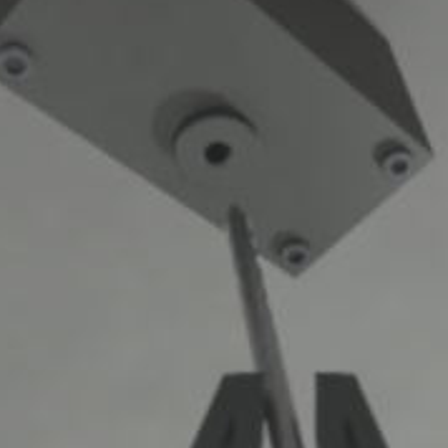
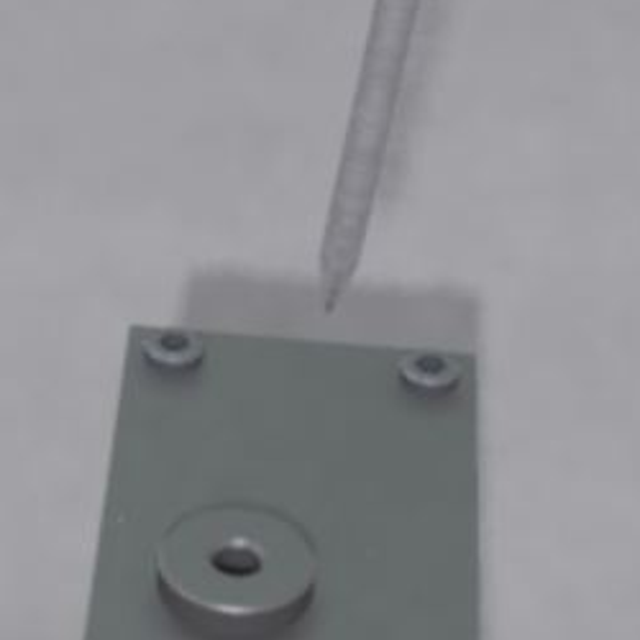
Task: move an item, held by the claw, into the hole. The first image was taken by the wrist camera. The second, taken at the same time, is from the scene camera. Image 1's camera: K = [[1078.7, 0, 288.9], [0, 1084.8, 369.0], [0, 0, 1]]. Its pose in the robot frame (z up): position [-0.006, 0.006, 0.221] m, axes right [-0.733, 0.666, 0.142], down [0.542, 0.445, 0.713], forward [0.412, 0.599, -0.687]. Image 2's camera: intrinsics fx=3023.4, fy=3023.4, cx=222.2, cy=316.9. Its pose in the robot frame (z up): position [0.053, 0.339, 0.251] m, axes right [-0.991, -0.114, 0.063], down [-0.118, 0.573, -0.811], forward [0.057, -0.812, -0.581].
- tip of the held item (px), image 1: (233, 204)
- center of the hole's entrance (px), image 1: (217, 155)
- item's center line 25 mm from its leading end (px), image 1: (251, 288)
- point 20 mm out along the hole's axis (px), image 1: (228, 221)
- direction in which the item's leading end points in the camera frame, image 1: [-0.15, -0.61, 0.78]
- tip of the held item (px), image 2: (327, 312)
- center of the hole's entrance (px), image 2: (237, 557)
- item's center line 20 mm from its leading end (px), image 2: (367, 135)
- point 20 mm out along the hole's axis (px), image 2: (250, 402)
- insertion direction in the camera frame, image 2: [-0.06, 0.81, 0.58]
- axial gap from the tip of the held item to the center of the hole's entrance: 27.4 mm
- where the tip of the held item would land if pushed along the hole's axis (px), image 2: (305, 525)
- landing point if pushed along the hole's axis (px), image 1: (217, 112)
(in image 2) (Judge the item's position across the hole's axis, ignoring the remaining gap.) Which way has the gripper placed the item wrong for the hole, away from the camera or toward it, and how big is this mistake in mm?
Away from the camera, 6.2 mm.
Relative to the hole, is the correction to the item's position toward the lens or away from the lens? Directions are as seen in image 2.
Toward the lens
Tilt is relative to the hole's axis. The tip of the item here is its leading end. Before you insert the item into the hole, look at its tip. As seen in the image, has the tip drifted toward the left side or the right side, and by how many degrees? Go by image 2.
The left side, 6 degrees
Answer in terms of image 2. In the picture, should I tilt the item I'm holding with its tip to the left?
No
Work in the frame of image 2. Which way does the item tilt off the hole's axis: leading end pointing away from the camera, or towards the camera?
towards
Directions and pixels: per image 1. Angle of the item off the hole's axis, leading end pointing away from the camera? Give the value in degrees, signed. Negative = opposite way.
8
